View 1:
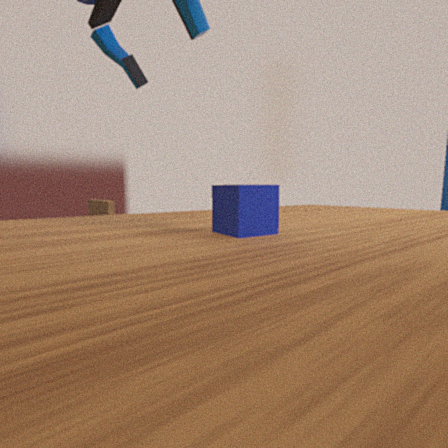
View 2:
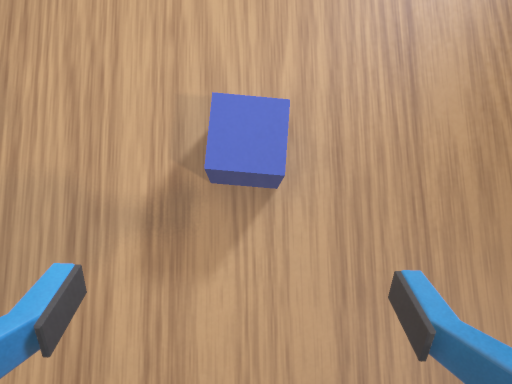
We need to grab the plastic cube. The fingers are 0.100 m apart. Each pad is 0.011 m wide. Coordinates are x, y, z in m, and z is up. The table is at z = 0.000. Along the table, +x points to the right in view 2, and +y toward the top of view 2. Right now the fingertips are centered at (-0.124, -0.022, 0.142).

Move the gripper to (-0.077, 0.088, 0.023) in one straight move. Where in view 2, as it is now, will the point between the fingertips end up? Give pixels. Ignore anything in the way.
(308, 103)

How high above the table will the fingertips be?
0.023 m

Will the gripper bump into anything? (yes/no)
yes

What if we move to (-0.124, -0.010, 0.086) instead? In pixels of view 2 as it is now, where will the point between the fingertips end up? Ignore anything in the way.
(240, 246)

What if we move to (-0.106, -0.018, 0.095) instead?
(279, 263)

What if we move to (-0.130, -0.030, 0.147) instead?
(219, 308)
